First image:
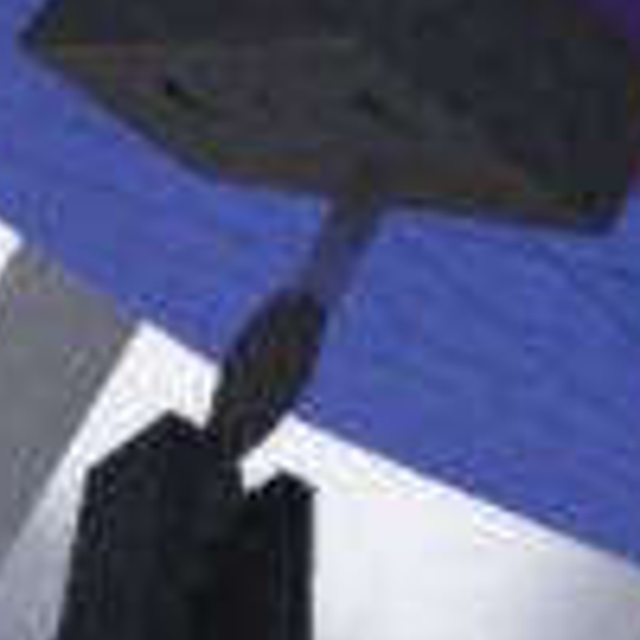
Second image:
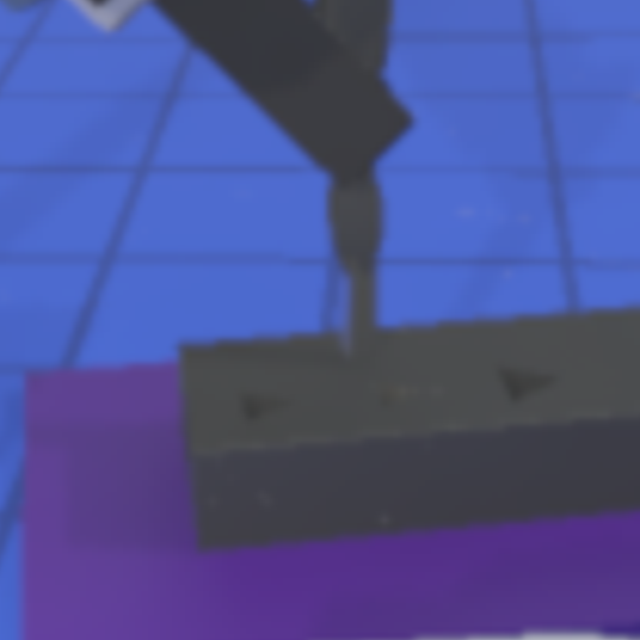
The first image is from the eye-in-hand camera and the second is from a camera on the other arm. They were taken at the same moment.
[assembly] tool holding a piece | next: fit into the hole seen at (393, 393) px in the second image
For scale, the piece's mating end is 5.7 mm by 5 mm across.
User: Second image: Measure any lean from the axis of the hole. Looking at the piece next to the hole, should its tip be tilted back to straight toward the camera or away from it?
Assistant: Its tip should be tilted back away from the camera.

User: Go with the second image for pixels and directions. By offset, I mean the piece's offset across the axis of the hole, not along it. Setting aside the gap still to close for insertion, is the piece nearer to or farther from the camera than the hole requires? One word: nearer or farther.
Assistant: farther

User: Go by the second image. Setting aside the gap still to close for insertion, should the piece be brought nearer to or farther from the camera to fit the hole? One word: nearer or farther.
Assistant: nearer

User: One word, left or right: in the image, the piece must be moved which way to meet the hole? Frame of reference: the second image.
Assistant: right
